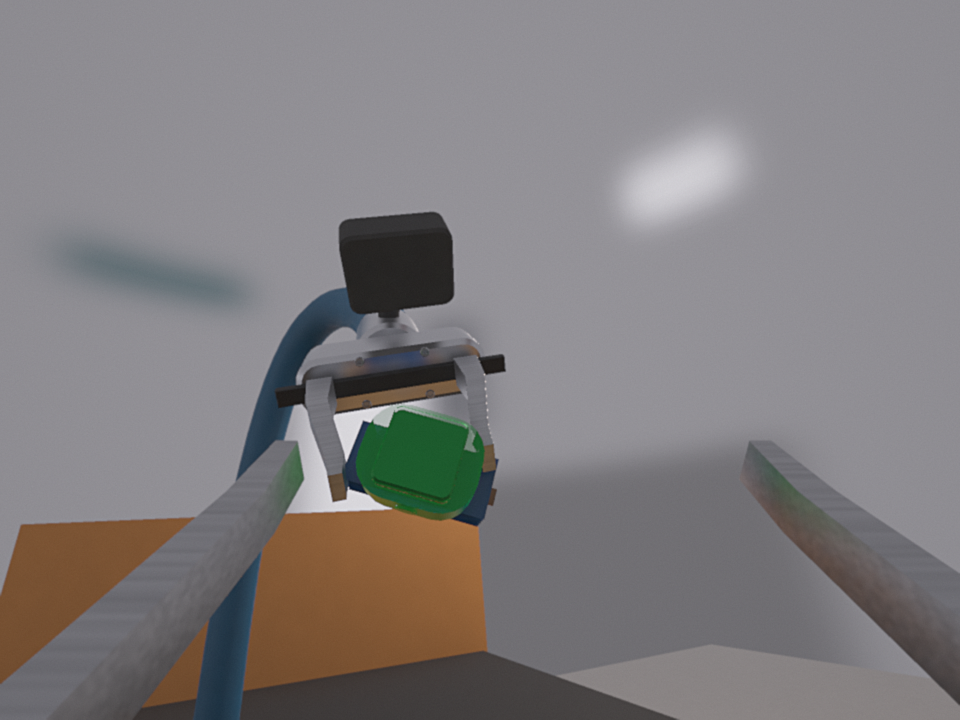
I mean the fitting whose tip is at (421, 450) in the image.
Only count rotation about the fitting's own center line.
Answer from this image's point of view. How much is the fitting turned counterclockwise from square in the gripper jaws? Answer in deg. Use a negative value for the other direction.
-27.3
